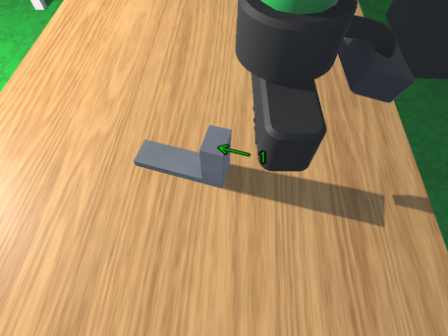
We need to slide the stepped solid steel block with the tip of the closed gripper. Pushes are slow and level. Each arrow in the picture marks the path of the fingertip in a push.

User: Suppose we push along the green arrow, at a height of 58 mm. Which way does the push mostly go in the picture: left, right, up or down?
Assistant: left

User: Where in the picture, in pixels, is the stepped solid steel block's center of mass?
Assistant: [199, 159]

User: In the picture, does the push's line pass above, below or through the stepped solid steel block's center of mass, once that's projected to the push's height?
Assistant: Through it

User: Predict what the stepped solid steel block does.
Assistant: It slides along with almost no turn.
